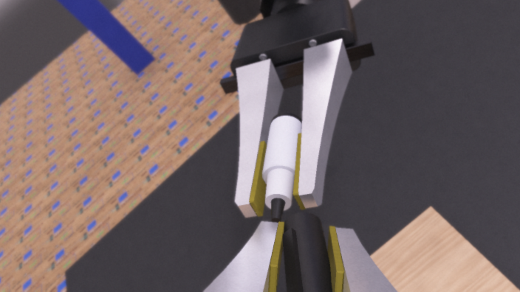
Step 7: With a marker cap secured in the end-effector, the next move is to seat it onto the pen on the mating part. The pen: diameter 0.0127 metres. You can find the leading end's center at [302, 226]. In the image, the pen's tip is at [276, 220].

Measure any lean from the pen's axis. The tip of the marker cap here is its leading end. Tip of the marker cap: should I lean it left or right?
Right.
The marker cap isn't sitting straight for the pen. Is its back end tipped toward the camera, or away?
Toward
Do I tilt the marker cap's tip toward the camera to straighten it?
Yes.
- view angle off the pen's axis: 54 degrees
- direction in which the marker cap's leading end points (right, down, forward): [-0.05, -0.49, 0.87]
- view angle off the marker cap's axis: 47 degrees
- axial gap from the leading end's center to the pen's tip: 2 mm
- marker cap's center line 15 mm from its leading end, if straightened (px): [300, 259]
